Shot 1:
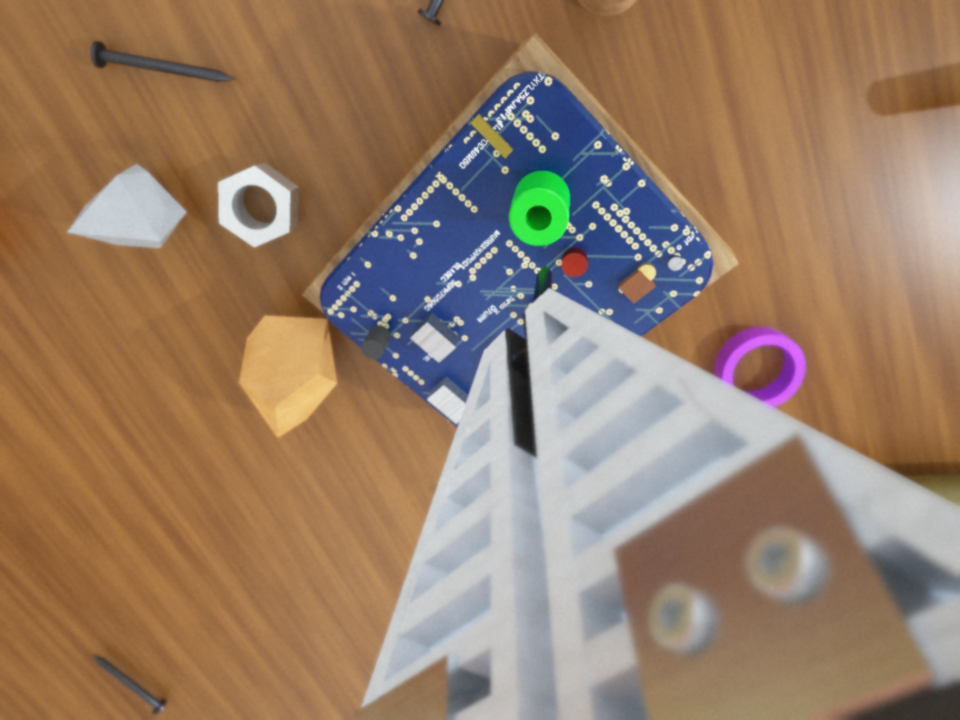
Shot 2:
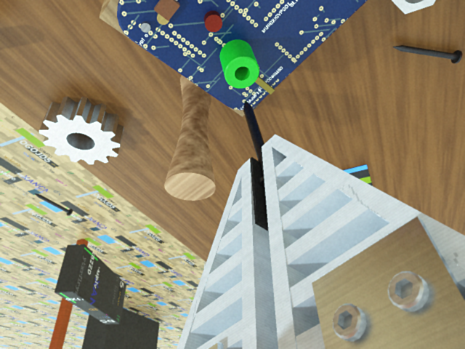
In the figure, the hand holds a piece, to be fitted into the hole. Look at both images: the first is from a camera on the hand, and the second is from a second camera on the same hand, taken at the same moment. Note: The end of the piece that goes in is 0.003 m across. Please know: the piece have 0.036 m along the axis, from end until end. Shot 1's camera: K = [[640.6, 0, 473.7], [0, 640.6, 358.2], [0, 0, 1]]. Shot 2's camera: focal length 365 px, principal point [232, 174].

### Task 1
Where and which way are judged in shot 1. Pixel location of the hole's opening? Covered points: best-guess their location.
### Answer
[538, 218]
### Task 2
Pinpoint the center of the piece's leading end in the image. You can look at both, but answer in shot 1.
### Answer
[545, 266]
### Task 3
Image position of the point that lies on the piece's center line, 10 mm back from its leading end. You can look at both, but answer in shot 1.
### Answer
[543, 290]
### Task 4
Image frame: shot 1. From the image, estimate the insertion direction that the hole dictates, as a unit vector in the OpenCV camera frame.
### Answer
[0.14, -0.52, 0.84]
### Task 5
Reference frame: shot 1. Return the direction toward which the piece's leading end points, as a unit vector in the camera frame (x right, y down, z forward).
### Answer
[0.14, -0.52, 0.84]
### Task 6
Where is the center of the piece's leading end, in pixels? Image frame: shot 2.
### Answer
[245, 101]
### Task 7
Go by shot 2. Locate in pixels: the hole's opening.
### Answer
[242, 73]
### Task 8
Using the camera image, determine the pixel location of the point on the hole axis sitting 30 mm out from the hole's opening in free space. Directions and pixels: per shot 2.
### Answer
[260, 126]
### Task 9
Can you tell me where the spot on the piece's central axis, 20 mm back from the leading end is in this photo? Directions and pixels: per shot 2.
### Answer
[258, 143]
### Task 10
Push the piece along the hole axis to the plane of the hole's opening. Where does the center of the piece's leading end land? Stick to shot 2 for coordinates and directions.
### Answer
[235, 68]
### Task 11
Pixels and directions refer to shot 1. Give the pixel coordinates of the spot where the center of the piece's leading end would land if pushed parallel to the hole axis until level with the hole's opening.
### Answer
[550, 228]
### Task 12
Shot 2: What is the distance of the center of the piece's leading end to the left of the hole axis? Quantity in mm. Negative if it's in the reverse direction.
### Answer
1.8
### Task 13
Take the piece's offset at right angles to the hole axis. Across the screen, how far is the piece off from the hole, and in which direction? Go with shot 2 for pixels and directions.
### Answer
1.8 mm to the left
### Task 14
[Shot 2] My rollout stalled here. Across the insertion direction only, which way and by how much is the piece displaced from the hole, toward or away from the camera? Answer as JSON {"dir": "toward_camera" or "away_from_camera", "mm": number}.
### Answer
{"dir": "toward_camera", "mm": 2.8}
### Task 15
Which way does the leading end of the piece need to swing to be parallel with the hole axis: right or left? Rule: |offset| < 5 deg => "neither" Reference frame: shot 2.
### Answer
neither
